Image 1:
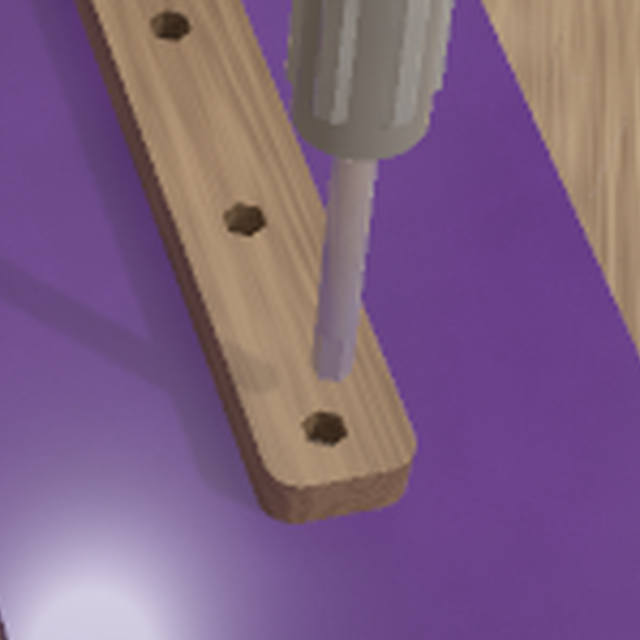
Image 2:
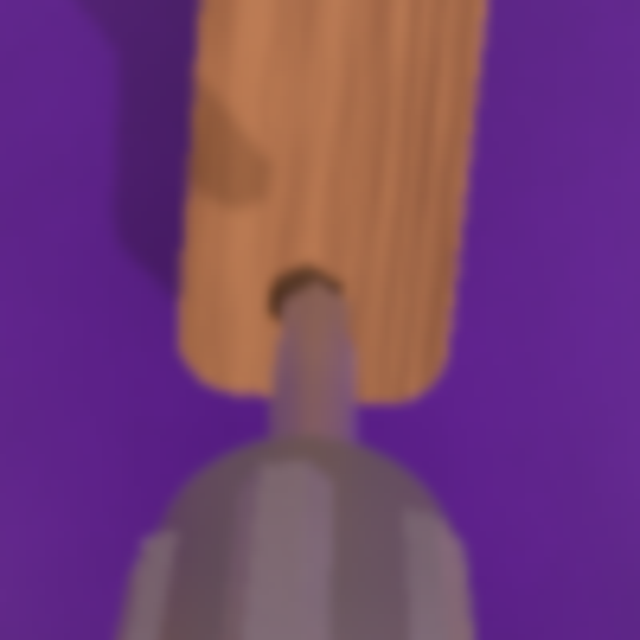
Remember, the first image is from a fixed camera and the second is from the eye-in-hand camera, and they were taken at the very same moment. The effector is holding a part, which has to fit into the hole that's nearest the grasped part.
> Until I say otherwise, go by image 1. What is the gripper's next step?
Tilt the part's back end 4° to the right and 6° nearer to the camera, pivoting on its tip. Roll it 3° clockwise, as seen from its back end. Shift the part 0.9 mm to the right and 3.7 mm nearer to the camera. Then slide it straight in.
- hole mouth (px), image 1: (324, 428)
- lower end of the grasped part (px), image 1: (331, 369)
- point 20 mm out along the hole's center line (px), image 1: (340, 352)
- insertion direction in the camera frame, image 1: [-0.04, 0.55, 0.83]
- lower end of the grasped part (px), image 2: (316, 316)
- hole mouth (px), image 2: (304, 301)
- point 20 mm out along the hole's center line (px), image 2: (300, 403)
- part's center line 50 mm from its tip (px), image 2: (306, 553)
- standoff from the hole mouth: 10.6 mm
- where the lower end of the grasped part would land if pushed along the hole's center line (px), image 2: (317, 266)
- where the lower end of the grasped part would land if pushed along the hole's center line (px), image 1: (322, 409)
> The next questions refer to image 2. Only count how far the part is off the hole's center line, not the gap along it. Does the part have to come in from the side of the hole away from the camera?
No
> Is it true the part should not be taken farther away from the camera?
No
